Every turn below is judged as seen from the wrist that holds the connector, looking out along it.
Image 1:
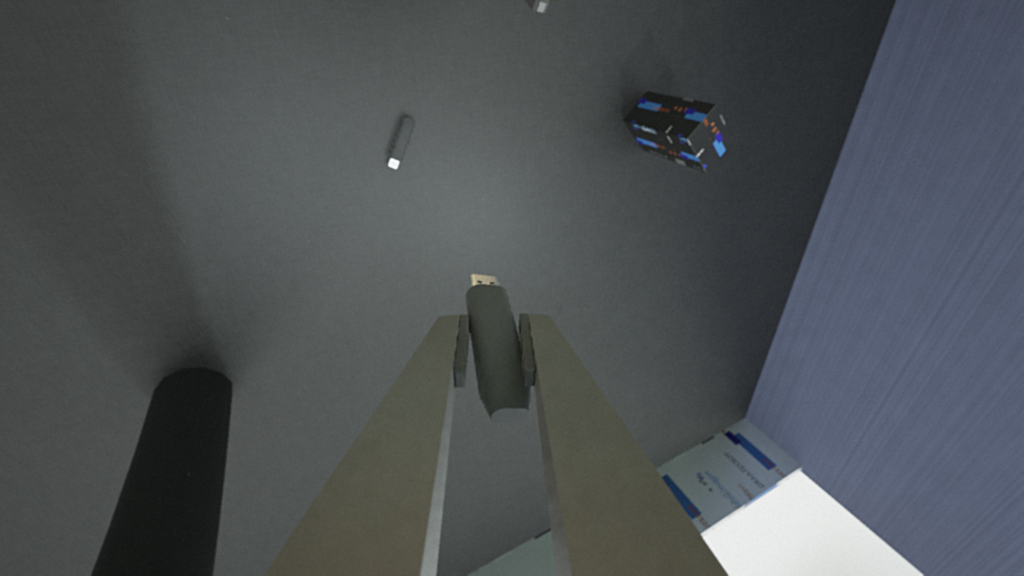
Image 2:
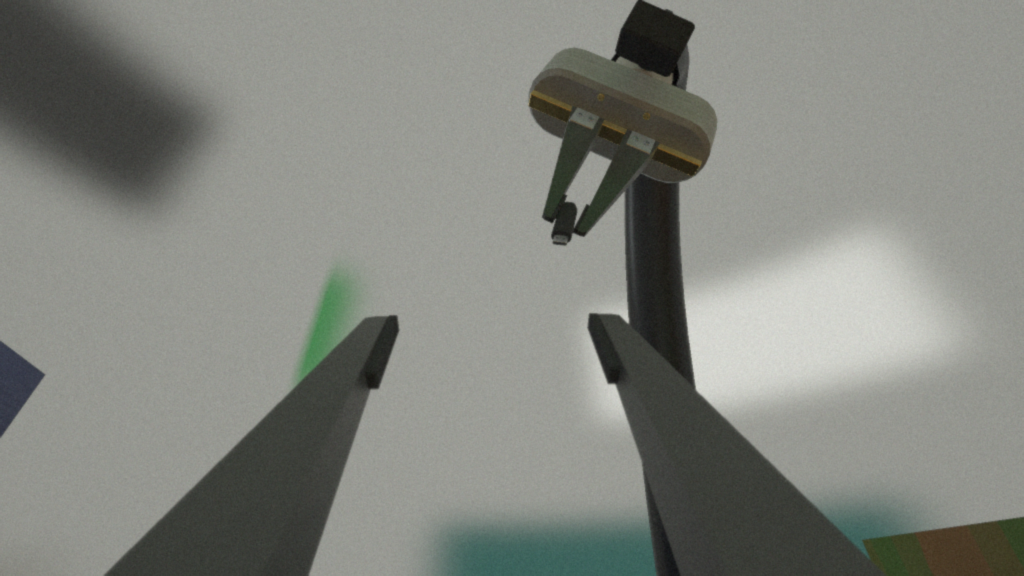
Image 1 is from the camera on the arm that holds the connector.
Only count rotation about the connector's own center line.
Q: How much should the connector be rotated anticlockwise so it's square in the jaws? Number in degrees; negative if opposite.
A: 15.7
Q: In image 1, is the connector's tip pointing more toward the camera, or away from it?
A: away
